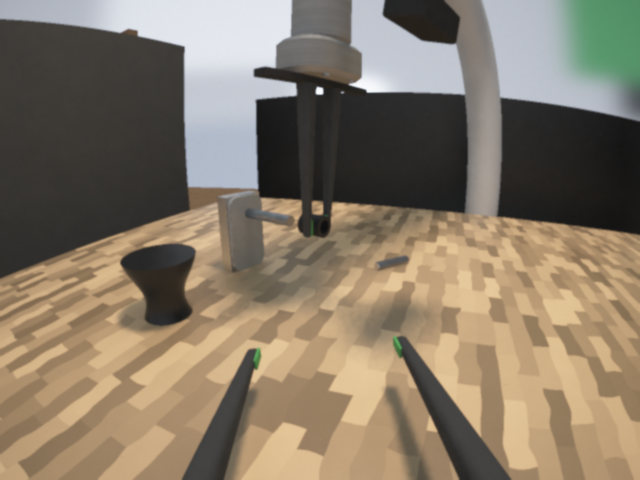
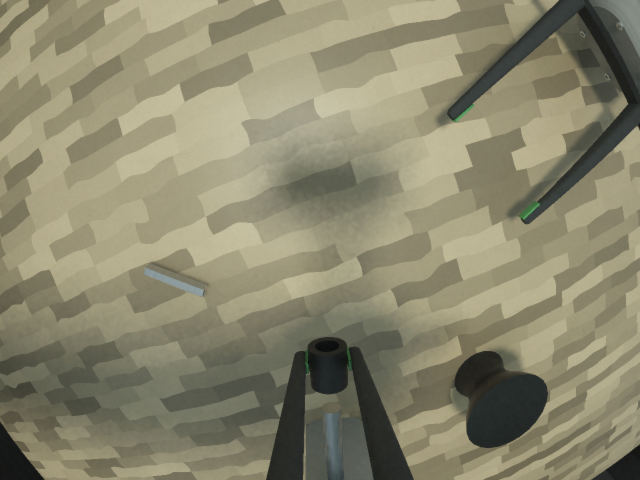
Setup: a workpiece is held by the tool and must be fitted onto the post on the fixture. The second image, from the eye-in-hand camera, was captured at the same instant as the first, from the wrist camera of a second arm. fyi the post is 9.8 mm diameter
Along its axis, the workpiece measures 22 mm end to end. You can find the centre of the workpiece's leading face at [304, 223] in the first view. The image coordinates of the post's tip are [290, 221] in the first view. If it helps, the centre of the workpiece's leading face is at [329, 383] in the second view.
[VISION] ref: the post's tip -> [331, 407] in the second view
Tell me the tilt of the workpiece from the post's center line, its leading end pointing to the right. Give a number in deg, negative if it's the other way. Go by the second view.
0
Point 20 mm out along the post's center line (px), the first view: [308, 224]
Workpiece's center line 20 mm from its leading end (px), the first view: [322, 226]
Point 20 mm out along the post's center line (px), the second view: [329, 376]
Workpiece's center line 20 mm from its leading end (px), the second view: [327, 348]
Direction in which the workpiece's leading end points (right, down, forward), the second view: [0.06, 0.98, 0.20]
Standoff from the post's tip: 15.9 mm
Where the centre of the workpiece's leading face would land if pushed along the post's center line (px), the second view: [331, 408]
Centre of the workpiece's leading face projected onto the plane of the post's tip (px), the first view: [290, 220]
